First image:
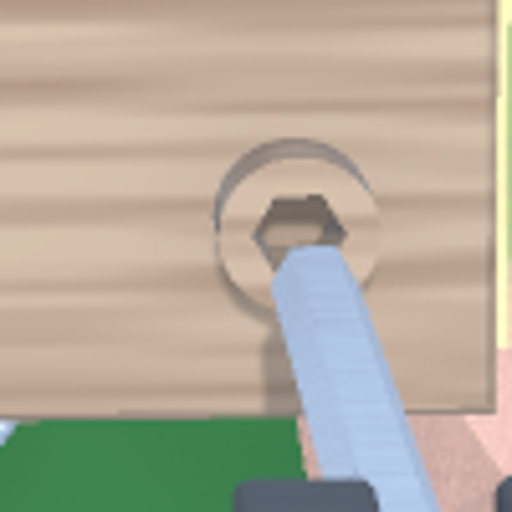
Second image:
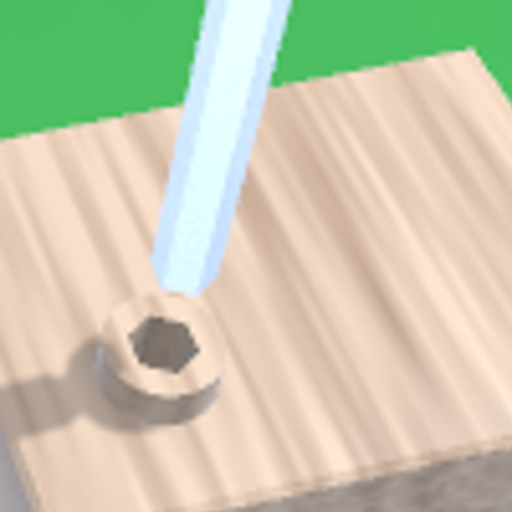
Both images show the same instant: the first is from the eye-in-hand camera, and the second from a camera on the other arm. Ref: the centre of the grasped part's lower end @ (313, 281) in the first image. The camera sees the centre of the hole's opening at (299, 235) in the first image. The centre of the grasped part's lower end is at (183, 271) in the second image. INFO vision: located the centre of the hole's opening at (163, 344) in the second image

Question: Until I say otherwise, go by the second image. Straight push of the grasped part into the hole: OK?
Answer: Yes. It's lined up and straight, so push it straight in.
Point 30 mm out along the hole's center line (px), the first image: (347, 402)
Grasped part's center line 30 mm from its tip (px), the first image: (373, 469)
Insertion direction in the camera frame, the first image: [0.04, -0.18, 0.98]
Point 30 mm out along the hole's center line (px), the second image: (220, 103)
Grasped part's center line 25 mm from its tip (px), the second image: (235, 58)
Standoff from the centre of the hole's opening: 9.9 mm
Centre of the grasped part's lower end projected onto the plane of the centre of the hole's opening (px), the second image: (166, 343)
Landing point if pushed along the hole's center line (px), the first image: (299, 232)
